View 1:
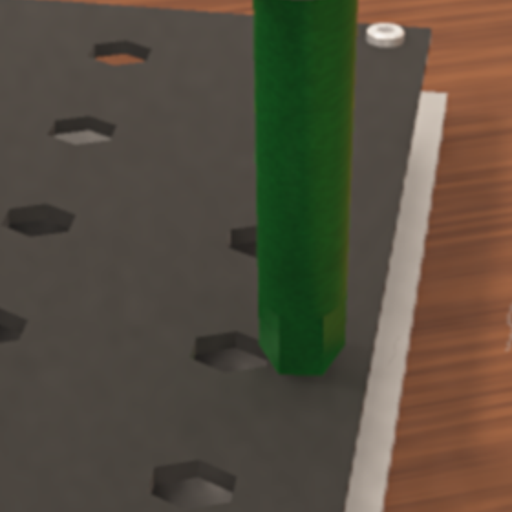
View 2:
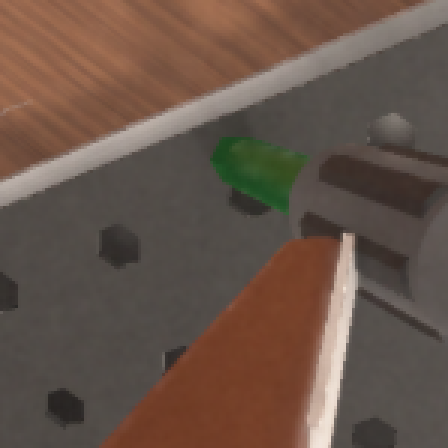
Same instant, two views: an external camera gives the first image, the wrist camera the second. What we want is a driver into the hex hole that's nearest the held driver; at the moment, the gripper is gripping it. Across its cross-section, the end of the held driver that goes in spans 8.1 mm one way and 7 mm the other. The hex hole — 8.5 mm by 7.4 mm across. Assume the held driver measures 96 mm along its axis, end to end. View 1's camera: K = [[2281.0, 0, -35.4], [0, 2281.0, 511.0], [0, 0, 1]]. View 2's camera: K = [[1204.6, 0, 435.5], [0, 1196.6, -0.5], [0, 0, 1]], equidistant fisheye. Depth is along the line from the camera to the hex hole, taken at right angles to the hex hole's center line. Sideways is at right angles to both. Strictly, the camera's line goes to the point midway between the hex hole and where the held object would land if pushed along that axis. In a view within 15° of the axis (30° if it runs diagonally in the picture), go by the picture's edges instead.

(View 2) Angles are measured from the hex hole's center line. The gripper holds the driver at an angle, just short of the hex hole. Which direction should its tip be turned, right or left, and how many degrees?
Right, 16 degrees
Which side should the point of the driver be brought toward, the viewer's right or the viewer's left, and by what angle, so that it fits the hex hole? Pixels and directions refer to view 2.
The viewer's right, 16°
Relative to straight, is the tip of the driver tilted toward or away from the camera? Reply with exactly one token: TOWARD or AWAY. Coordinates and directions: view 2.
AWAY
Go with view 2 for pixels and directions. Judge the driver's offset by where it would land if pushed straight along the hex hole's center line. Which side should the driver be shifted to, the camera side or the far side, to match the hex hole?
The far side, 5 mm.
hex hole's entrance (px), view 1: [230, 351]
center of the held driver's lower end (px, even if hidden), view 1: [301, 347]
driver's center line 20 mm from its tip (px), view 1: [303, 216]
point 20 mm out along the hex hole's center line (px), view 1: [242, 159]
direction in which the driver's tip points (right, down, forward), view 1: [0.12, 0.51, 0.85]
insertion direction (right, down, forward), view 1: [0.01, 0.84, 0.54]
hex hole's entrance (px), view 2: [250, 195]
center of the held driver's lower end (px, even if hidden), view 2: [234, 159]
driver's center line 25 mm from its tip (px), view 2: [277, 177]
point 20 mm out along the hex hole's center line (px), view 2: [227, 238]
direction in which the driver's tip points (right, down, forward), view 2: [-0.40, 0.02, 0.92]
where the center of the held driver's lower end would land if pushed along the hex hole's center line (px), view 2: [235, 156]
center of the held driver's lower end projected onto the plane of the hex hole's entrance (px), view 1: [300, 362]
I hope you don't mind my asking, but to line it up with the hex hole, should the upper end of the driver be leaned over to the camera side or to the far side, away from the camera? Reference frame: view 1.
Far side
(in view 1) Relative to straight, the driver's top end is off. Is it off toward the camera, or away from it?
toward
